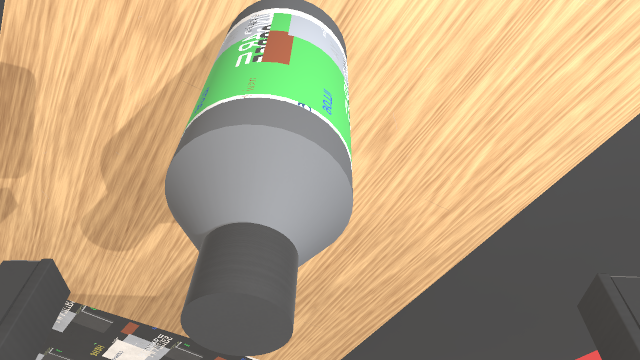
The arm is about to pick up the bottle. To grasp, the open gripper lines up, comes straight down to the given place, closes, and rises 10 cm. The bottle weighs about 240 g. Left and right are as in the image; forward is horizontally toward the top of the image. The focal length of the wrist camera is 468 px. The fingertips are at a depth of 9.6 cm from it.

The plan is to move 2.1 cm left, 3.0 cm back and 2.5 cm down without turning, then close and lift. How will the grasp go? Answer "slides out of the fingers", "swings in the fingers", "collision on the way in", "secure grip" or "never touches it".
secure grip

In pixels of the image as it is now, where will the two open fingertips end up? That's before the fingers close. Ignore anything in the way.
[66, 269] and [437, 279]

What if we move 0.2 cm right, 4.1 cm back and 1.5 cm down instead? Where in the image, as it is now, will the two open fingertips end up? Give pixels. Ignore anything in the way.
[143, 324] and [519, 335]

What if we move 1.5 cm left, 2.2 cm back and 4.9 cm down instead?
[110, 193] and [448, 201]

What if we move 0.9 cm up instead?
[42, 312] and [605, 328]
